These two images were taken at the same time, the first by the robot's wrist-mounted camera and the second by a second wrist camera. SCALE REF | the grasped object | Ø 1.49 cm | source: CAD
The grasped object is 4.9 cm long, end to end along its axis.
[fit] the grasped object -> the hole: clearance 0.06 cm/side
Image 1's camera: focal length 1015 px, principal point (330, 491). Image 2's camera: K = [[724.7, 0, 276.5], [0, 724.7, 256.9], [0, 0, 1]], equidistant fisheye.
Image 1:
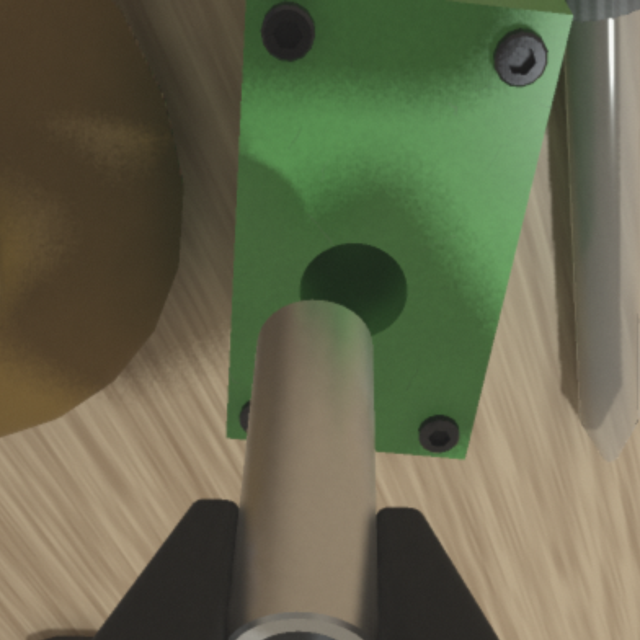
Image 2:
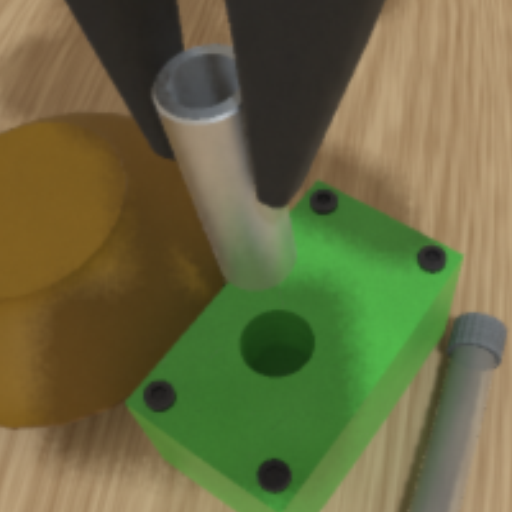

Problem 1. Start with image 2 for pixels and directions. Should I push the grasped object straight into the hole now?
Not yet. Tilt the grasped object's back end 3.5° to the right and 3.9° away from the viewer, pivoting on its leading end. Shift the grasped object 0.9 mm to the right and 7.1 mm toward the viewer. Then slide it straight in.
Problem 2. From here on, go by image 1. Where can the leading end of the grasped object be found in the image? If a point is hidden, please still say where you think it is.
(314, 348)
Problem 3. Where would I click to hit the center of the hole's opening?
(353, 292)
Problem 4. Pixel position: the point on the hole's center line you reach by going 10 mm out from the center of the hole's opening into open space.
(353, 327)
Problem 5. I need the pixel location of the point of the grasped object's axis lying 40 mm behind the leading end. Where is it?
(304, 592)
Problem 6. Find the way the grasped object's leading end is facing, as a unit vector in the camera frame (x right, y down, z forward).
[0.02, -0.72, 0.70]
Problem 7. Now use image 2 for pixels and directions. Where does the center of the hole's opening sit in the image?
(276, 342)
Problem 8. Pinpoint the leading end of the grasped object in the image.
(257, 255)
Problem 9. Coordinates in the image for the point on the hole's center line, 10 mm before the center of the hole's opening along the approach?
(273, 320)
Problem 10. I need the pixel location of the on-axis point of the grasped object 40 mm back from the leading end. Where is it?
(217, 120)
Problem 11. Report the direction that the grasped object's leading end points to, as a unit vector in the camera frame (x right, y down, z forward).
[0.12, 0.48, 0.87]
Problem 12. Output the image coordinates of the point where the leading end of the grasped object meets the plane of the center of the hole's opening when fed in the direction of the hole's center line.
(268, 314)
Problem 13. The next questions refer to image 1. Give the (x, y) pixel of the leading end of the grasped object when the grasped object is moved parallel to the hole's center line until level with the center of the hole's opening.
(318, 262)
